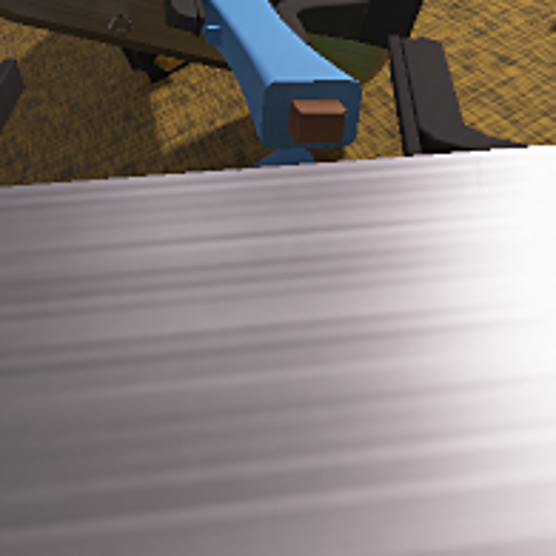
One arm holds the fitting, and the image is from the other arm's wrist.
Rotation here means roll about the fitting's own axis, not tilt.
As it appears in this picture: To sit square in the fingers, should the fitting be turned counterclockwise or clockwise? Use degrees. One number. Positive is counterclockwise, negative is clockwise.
-12
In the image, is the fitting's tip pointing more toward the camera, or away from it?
toward
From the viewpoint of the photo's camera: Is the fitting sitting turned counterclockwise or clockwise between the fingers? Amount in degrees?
12° counterclockwise
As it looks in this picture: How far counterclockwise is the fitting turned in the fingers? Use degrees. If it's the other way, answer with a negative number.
12
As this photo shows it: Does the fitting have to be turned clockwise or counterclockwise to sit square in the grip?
clockwise
